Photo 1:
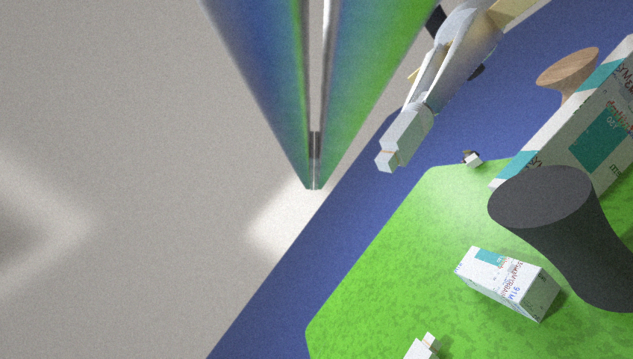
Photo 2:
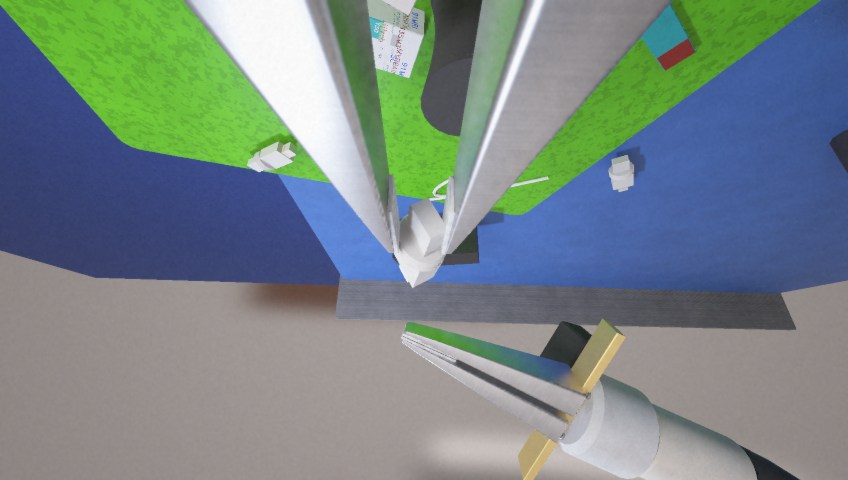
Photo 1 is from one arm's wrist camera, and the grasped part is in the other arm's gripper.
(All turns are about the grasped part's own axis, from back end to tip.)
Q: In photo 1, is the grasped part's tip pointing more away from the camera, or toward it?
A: Toward
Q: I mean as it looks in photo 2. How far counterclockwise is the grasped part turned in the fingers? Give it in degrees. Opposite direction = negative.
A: 30
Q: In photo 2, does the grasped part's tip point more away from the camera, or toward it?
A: Away
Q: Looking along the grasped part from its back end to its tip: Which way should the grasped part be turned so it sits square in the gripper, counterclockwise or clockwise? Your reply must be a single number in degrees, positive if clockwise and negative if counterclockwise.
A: 30
